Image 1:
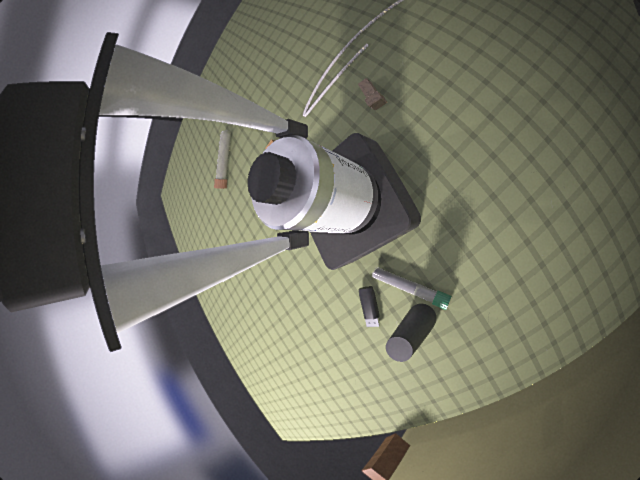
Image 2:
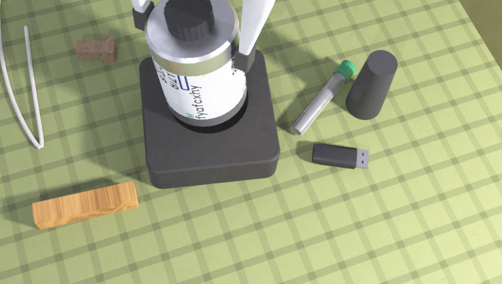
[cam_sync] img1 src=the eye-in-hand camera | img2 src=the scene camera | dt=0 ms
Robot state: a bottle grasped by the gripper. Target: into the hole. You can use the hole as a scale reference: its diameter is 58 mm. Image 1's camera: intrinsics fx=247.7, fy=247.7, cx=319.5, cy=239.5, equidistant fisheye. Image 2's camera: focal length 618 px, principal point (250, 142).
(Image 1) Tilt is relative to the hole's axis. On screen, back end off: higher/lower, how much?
Higher, 8°
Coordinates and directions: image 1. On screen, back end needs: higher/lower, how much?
Lower, 8°
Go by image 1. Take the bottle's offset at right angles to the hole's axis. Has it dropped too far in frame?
No
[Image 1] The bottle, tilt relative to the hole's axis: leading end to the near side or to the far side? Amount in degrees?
0°
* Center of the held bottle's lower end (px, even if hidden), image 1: (347, 198)
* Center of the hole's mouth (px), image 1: (349, 199)
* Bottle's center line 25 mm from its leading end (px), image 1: (329, 193)
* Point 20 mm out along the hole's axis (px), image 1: (335, 199)
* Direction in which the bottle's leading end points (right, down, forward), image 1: [0.61, 0.00, 0.79]
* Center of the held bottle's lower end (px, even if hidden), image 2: (206, 93)
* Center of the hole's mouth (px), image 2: (207, 97)
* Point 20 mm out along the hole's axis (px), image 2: (207, 82)
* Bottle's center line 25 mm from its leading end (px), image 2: (202, 72)
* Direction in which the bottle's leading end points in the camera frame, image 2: [0.06, 0.48, 0.87]
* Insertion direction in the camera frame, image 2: [-0.06, 0.43, 0.90]
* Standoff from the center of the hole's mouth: 4 mm
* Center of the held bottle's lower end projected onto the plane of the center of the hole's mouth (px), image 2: (206, 95)
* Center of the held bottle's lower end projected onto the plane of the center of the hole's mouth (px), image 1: (349, 198)
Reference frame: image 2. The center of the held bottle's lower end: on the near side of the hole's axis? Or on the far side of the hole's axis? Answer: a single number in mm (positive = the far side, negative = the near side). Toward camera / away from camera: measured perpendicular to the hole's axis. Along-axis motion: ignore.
1
